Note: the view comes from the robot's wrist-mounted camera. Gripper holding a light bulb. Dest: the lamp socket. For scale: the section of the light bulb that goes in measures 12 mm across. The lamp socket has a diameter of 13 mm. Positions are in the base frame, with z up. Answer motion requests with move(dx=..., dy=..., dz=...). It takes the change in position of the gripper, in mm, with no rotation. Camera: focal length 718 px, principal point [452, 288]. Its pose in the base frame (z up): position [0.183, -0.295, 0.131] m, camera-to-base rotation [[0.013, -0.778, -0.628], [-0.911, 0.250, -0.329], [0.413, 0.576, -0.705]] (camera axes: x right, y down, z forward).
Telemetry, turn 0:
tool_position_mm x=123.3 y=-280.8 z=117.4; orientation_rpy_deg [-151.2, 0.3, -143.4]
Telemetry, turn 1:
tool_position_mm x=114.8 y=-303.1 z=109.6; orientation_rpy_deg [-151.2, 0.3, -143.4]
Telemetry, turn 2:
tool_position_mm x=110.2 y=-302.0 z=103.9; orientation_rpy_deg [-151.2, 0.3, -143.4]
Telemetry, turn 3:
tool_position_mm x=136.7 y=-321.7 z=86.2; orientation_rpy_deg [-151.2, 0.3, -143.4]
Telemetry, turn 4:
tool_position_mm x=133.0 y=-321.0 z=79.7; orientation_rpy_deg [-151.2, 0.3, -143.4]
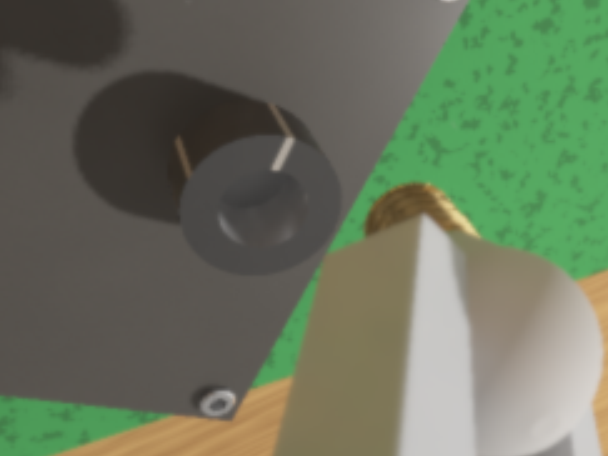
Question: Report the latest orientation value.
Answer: [-151.2, 0.3, -143.4]

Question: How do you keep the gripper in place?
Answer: move(dx=0.0, dy=0.0, dz=0.0)
